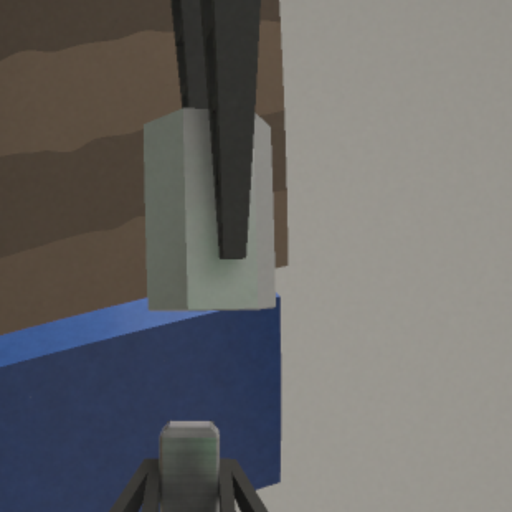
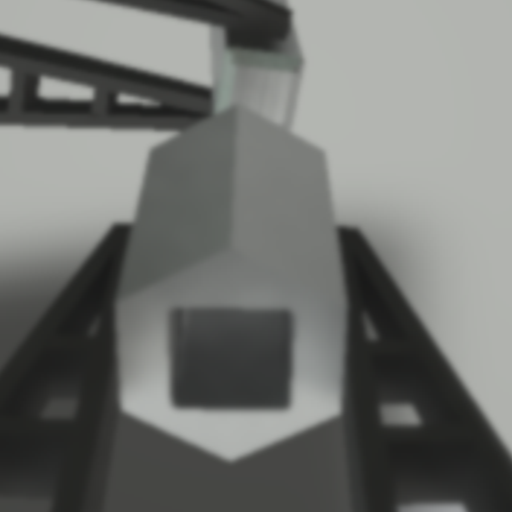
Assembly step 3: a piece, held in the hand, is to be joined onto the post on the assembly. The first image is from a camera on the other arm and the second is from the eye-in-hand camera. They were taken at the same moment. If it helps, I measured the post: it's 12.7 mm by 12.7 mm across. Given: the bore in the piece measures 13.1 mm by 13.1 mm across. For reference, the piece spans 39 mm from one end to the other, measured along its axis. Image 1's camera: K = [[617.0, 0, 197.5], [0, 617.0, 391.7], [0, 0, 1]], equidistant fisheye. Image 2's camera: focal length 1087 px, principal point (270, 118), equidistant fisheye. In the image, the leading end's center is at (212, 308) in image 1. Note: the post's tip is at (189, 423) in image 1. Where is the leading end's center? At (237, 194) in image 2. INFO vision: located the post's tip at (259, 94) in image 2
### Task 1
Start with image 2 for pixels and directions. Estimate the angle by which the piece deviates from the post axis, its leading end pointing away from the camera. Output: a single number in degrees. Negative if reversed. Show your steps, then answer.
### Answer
If it were straight, the piece would be seen about 28° from end-on
It's seen about 26° from end-on
Its tail end leans 28 - 26 = 2° toward the camera, so its leading end points away from the camera
Answer: 2
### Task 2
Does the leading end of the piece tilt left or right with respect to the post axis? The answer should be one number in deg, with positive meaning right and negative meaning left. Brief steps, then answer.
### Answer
Leading end at (237, 194)
30 mm back along its center line: (232, 313)
If it were straight, that would be at (248, 320)
The difference has a component of 15.1 px left
At about 8.94 px/mm, that's 15.1 / 8.94 = 1.7 mm
Its tail end leans asin(1.7 / 30) = 3° that way, so its leading end points right
Answer: 3
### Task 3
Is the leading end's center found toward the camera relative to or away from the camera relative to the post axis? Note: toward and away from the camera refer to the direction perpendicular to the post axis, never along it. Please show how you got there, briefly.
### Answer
Image 2: leading end at (237, 194), post at (259, 94)
Image 1: leading end at (212, 308), post at (189, 423)
Let g be the gap along the axis, d the offset away from image 2's camera, and s the offset to the right in image 2
s ≈ -5.1 mm
In image 2 it looks 12.9 mm out along the axis: 0.39 g + 0.92 d + 0.04 s = 12.9
In image 1 it looks 23.8 mm out along the axis: 0.99 g + 0.04 d + 0.14 s = 23.8
Solving: g = 24.6 mm, d = 3.8 mm
Answer: Away
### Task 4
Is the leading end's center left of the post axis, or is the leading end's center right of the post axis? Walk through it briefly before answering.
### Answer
Leading end at (237, 194), post at (259, 94)
Gap along the axis ≈ 24.7 mm
Pushed straight on, it lands at (230, 120)
Its miss has a component of 32.5 px left
Scale that way ≈ 6.41 px/mm
Offset = 32.5 / 6.41 = 5.1 mm
Answer: Left
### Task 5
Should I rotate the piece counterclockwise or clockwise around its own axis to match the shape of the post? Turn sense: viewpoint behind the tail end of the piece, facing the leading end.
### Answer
Clockwise
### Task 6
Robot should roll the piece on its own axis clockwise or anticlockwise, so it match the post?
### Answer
clockwise
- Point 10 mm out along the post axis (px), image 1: (189, 377)
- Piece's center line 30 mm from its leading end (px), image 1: (209, 167)
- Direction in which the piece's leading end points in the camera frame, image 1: [0.03, 0.99, 0.16]
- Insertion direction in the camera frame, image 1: [0.00, 1.00, 0.10]
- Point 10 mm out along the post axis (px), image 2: (264, 121)
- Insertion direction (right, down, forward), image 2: [-0.07, -0.41, 0.91]
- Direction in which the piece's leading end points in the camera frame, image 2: [-0.01, -0.38, 0.93]
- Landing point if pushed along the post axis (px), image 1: (212, 426)
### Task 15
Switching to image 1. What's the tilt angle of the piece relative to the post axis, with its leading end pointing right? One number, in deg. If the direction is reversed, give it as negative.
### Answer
1
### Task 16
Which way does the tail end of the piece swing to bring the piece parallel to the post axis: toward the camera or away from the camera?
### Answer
Away
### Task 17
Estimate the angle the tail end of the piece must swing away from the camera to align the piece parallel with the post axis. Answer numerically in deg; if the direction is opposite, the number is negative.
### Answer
4
